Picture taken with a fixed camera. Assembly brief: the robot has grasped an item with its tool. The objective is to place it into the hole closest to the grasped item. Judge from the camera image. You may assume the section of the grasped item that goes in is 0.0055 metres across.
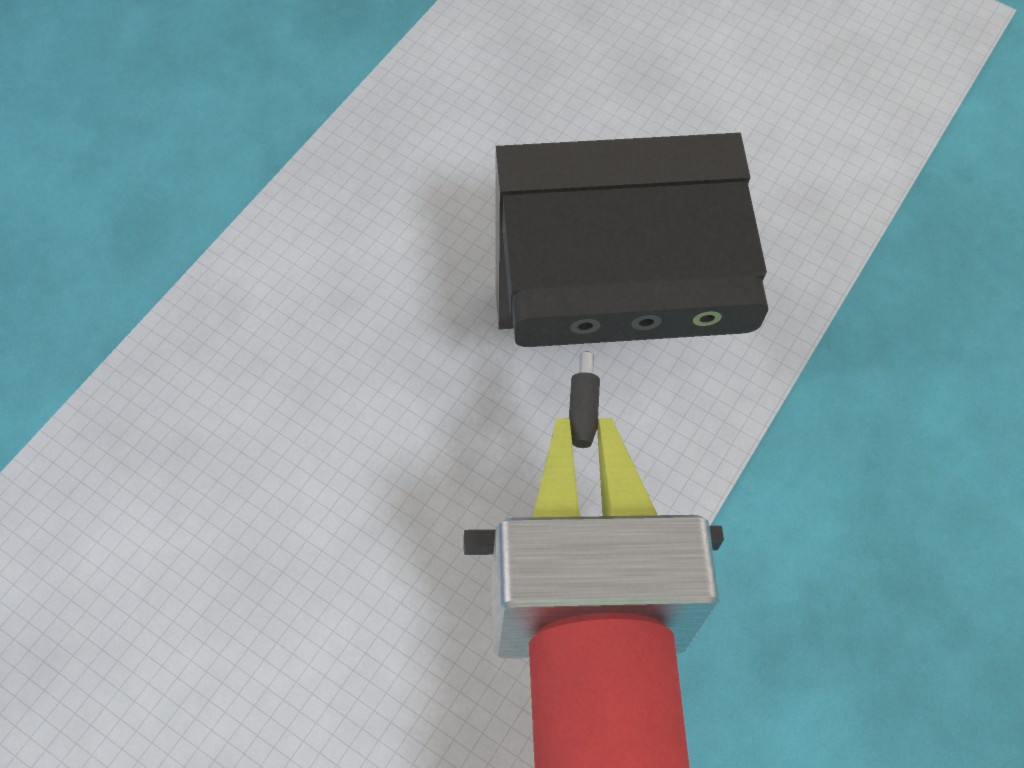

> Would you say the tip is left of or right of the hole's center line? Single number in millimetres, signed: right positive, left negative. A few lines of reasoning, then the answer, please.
Tip at [587, 353], hole at [585, 326]
Gap along the axis ≈ 11.2 mm
Pushed straight in, it lands at [583, 327]
Its miss has a component of 1.6 px left
Scale that way ≈ 2.64 px/mm
Offset = 1.6 / 2.64 = 0.6 mm
Answer: -0.6
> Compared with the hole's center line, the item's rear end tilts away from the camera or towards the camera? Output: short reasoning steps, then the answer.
If it were straight, the item would be seen about 63° from end-on
It's seen about 60° from end-on
Its rear end leans 63 - 60 = 3° towards the camera, so its tip points away from the camera
Answer: towards
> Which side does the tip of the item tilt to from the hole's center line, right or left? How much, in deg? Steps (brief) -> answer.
Tip at [587, 353]
30 mm back along its center line: [583, 425]
If it were straight, that would be at [596, 426]
The difference has a component of 12.8 px left
At about 2.76 px/mm, that's 12.8 / 2.76 = 4.6 mm
Its rear end leans asin(4.6 / 30) = 9° that way, so its tip points right
Answer: 9° right
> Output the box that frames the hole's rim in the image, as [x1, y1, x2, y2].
[577, 322, 593, 330]
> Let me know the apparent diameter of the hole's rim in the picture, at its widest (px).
16
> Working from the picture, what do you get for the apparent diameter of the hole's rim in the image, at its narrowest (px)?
7
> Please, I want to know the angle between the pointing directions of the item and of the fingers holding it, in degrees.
7
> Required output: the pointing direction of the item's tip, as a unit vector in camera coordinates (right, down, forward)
[0.08, -0.88, 0.47]
